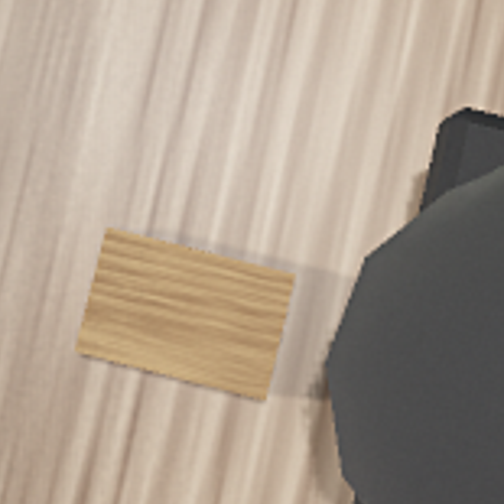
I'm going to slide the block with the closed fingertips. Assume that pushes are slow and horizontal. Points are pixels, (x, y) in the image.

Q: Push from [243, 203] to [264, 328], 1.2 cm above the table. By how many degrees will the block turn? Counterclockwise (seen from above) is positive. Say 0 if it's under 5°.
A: -38
